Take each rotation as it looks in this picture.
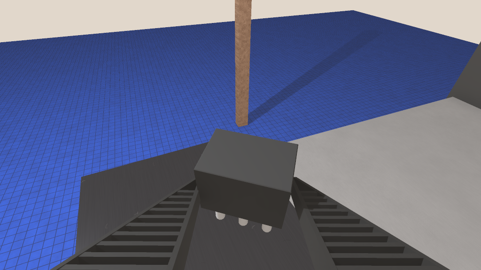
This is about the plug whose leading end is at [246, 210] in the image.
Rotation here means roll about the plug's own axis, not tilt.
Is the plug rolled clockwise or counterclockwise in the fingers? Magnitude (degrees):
15.6° clockwise
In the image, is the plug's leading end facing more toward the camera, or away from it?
Away
